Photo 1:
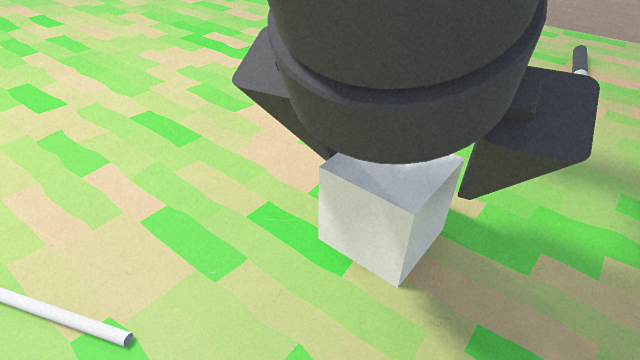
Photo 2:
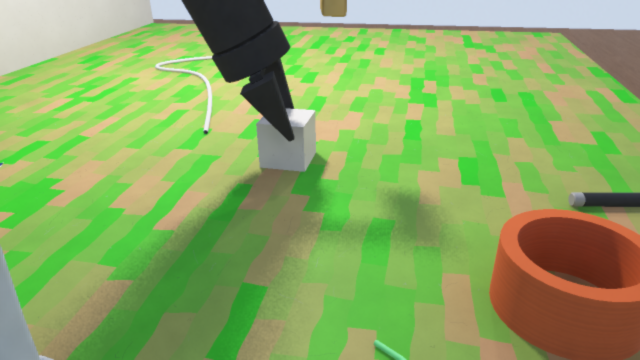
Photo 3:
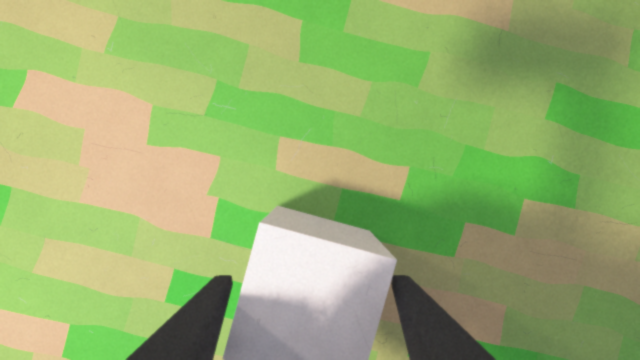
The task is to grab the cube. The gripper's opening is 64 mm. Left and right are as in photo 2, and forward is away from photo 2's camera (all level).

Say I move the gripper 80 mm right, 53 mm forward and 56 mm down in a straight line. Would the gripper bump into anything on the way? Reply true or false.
true
